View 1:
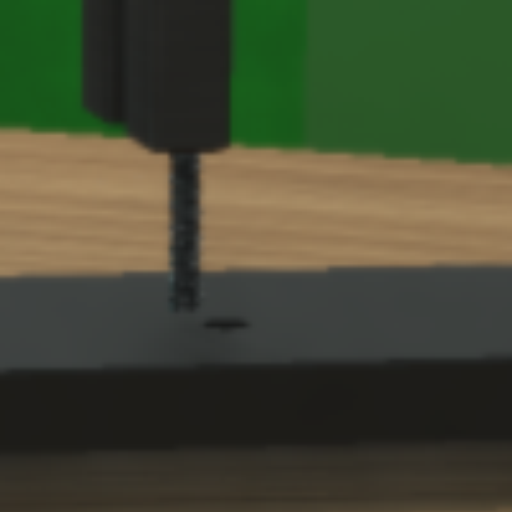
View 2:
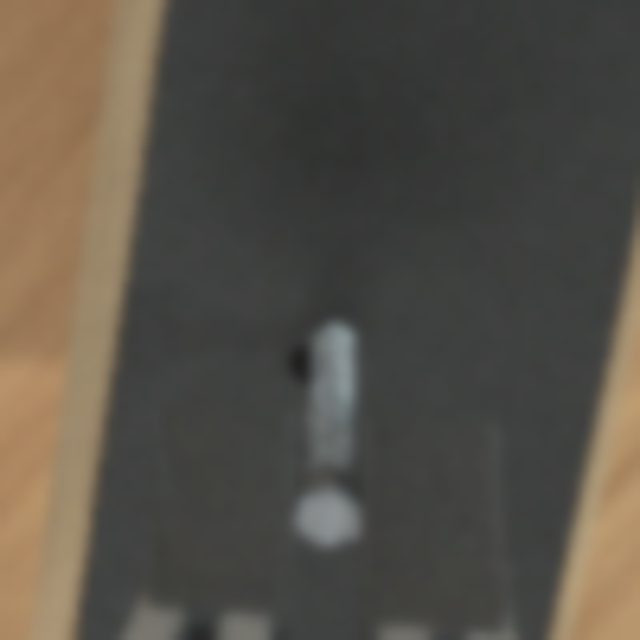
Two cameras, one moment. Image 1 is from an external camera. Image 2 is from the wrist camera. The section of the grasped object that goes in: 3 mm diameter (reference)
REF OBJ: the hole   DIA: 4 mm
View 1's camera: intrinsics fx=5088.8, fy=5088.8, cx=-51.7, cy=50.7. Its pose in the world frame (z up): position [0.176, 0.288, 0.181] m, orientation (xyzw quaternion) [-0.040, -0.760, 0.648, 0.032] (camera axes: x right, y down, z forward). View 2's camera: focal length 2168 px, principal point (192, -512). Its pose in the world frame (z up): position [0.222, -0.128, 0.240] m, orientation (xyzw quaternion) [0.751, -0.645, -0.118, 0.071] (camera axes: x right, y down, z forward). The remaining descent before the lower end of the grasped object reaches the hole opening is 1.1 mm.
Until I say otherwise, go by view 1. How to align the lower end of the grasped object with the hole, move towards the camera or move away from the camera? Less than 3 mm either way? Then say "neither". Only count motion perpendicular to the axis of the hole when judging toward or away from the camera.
neither
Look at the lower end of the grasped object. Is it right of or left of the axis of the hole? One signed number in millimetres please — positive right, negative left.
-4
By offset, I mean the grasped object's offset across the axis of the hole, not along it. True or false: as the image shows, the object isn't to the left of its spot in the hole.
False
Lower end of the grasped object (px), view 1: (184, 309)
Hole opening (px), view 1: (226, 324)
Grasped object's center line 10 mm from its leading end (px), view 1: (185, 196)
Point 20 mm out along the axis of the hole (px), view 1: (227, 97)
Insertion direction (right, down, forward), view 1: [0.00, 0.99, 0.16]
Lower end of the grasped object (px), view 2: (333, 341)
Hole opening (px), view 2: (311, 365)
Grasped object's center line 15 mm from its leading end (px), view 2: (328, 471)
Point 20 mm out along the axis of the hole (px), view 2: (302, 544)
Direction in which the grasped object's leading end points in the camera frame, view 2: [0.09, -0.26, 0.96]
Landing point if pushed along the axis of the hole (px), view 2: (333, 332)
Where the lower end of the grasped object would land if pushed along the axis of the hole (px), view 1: (184, 321)
